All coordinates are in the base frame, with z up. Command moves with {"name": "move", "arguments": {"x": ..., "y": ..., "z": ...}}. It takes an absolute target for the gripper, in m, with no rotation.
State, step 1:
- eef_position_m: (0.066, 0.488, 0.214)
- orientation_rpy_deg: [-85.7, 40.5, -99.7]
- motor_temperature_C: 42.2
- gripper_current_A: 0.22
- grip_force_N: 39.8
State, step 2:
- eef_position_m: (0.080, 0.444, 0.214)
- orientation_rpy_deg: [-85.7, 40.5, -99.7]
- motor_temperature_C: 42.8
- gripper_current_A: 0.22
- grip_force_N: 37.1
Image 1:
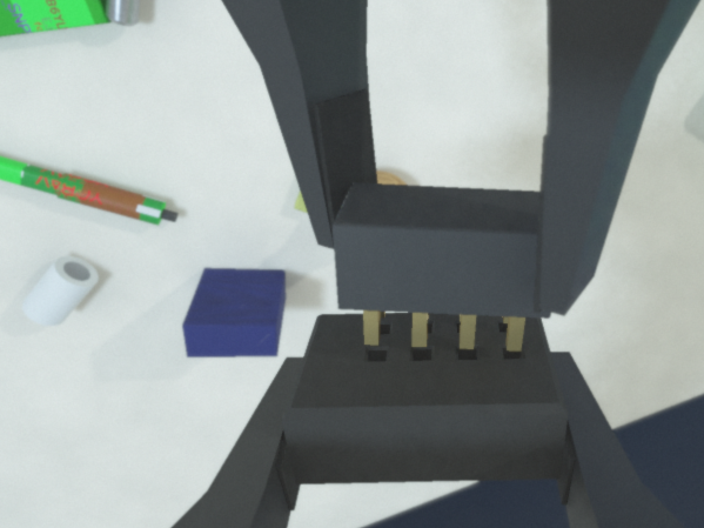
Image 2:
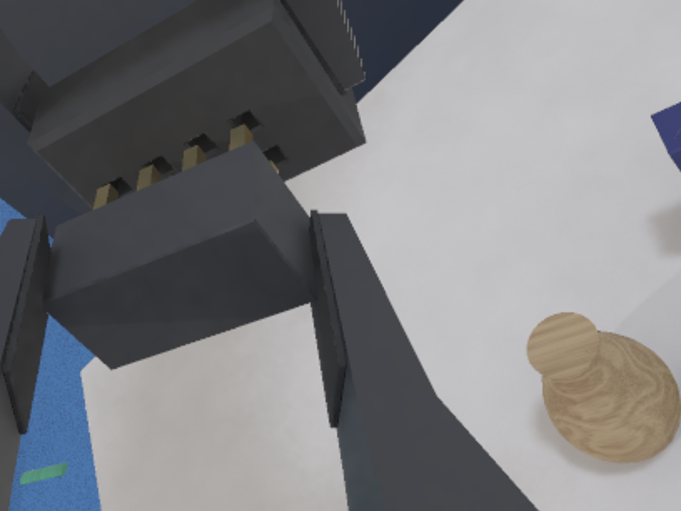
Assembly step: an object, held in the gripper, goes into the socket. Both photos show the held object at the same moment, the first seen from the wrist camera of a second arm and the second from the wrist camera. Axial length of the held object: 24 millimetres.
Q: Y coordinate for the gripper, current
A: 0.444

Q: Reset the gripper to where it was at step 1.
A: {"name": "move", "arguments": {"x": 0.066, "y": 0.488, "z": 0.214}}
